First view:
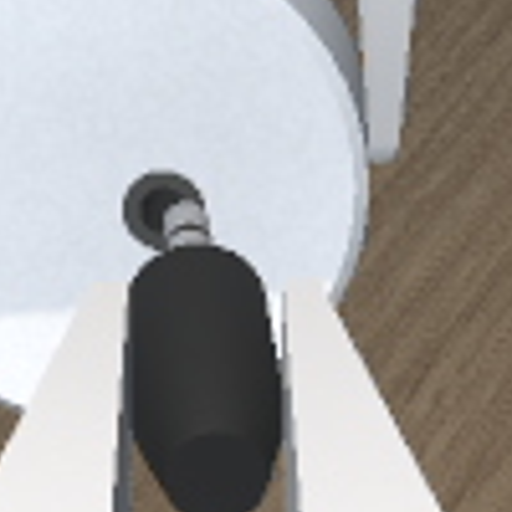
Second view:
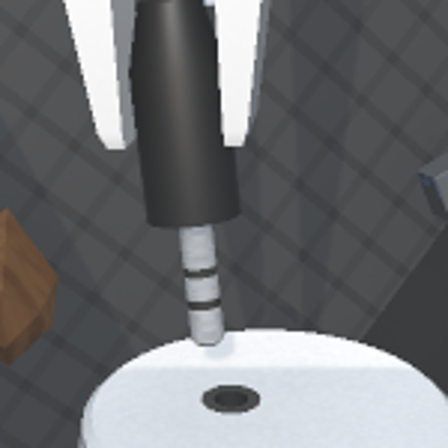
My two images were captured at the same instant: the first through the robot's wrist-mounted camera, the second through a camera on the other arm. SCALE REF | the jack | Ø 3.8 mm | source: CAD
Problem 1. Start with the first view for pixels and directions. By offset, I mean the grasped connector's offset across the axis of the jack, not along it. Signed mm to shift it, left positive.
1.8 mm

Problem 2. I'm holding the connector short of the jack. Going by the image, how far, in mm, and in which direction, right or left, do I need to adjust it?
1.8 mm, left

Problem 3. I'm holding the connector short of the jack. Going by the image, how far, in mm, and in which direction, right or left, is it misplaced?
1.8 mm, right

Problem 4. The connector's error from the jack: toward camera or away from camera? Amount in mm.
Toward camera, 2.1 mm.

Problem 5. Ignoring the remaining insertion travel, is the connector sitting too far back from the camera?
No.

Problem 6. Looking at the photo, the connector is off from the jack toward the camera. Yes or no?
Yes

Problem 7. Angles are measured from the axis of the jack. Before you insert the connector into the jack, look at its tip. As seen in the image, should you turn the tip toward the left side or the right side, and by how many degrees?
The right side, 9.0 degrees

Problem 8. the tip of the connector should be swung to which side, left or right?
right

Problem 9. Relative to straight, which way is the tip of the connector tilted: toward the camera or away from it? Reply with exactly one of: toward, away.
toward
